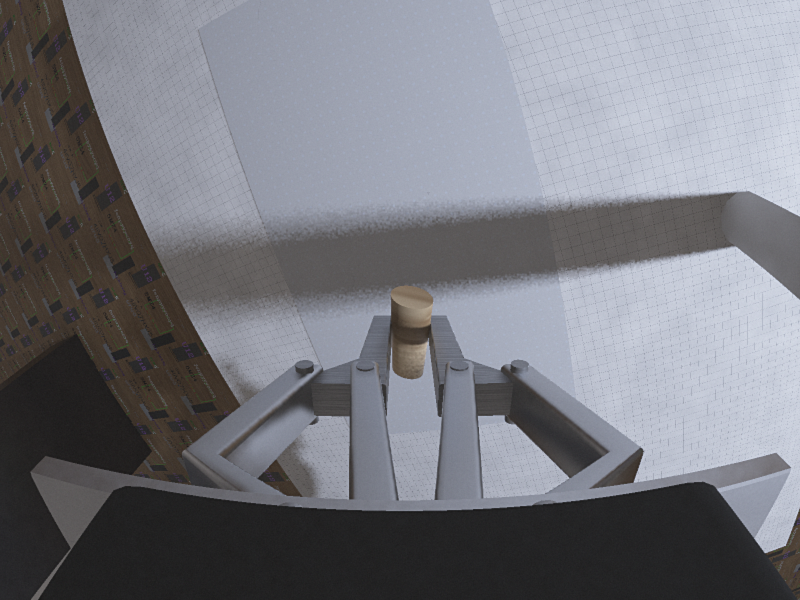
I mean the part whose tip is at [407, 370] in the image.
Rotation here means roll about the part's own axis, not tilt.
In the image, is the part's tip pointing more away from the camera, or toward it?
away

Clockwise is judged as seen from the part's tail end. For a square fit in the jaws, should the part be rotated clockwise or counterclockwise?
counterclockwise

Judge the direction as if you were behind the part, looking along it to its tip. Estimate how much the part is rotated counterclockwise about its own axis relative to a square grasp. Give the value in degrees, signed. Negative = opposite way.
-15

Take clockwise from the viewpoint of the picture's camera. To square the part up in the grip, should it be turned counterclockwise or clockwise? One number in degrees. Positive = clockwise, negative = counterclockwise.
-15
